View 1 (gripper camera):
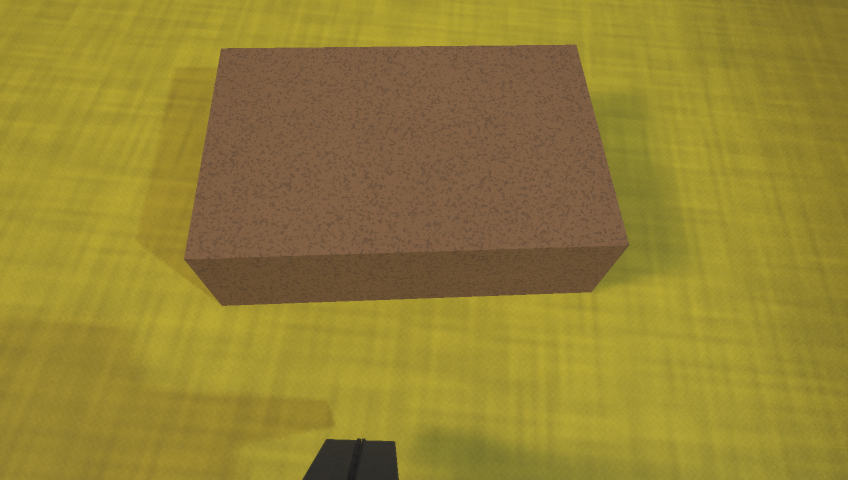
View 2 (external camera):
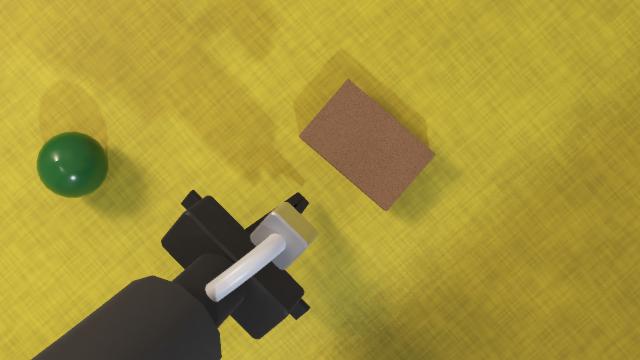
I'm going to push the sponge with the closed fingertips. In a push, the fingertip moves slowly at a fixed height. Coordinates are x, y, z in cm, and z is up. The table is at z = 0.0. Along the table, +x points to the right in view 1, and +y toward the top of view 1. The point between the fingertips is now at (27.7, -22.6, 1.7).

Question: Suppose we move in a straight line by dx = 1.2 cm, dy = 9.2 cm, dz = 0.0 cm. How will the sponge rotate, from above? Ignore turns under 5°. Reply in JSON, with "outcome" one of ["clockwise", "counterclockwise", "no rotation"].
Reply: {"outcome": "no rotation"}

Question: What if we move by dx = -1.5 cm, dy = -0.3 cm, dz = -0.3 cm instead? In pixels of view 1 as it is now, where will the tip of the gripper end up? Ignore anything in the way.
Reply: (295, 462)
